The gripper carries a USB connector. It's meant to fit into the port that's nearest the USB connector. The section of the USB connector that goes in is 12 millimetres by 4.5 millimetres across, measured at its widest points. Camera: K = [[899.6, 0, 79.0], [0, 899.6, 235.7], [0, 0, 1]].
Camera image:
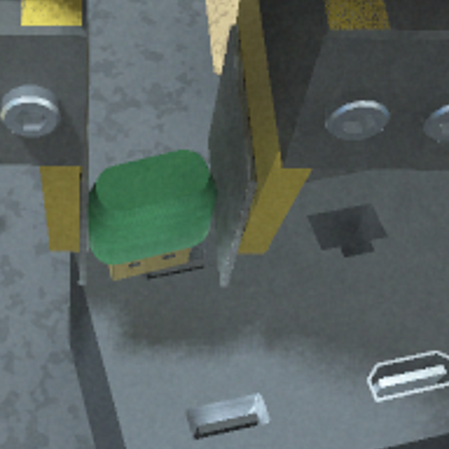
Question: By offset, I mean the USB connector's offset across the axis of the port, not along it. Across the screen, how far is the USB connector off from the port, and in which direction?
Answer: 4.7 mm to the left
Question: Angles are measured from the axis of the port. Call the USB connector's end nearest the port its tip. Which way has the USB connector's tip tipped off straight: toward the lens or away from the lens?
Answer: Away from the lens, by 12°.
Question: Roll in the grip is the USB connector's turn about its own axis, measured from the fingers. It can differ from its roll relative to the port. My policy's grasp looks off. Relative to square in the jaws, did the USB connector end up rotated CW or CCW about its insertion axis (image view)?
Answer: CCW
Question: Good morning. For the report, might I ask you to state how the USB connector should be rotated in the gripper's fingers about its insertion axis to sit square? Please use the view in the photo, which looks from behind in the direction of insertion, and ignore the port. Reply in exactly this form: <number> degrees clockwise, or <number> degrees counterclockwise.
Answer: 14 degrees clockwise
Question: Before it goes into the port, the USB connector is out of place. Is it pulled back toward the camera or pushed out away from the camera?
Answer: Pulled back
